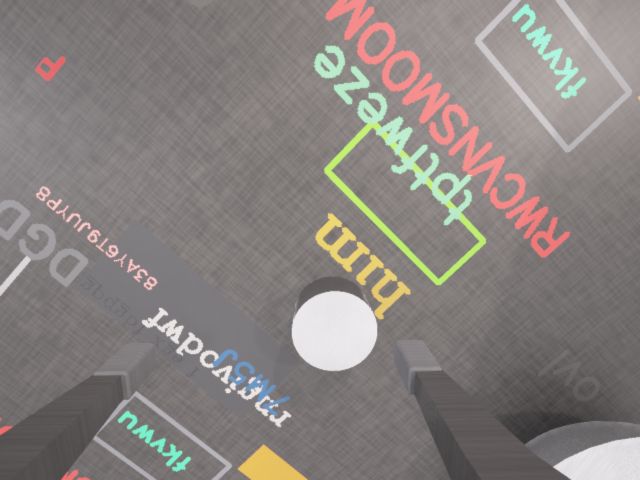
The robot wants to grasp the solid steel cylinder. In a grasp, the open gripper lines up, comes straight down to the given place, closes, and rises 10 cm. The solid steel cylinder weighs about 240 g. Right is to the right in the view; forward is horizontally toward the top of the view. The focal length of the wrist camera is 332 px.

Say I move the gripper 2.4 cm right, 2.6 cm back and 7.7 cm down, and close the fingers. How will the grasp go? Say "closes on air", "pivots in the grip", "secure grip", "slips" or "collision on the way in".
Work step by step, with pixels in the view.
Open fingertips: (273, 321) and (400, 320)
Their height above the table: 0.8 cm
Way in: clear.
The fingers overlap it by 1.5 cm from their tips.
Width at the pads: 4.0 cm
Once gripped, the pads press on it head-on.
Weight: about 240 g
Center of mass: (333, 321), 0.2 cm horizontally from the middle of where it's gripped
The pads can hold that.
Answer: secure grip
